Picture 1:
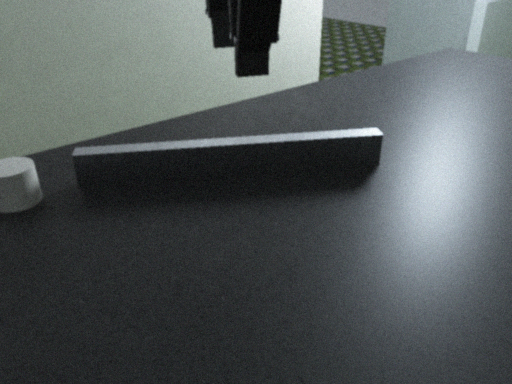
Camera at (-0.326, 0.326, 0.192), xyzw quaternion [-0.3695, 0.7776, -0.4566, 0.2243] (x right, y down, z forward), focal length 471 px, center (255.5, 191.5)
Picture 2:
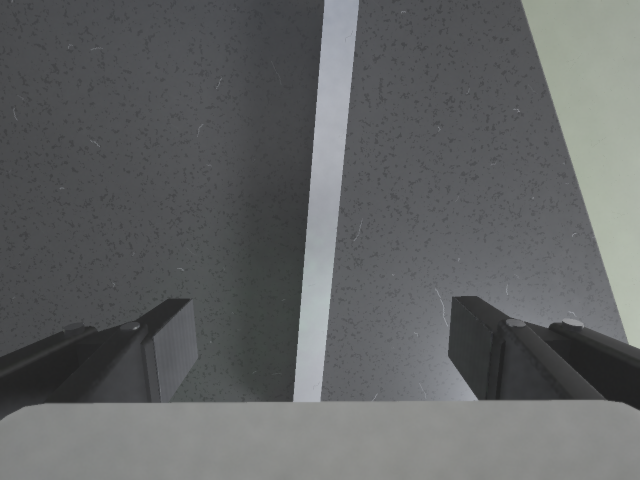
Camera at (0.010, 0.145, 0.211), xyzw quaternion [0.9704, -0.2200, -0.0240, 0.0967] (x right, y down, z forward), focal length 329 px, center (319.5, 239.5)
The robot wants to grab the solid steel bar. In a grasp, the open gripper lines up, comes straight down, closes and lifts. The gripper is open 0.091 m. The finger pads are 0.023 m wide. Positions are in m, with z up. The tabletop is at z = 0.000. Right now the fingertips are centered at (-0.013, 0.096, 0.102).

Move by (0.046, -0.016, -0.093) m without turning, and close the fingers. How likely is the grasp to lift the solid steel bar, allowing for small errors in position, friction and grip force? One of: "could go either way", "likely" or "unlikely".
unlikely

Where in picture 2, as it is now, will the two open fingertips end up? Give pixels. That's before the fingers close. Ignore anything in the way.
(326, 251) and (471, 250)

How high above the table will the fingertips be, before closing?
0.009 m
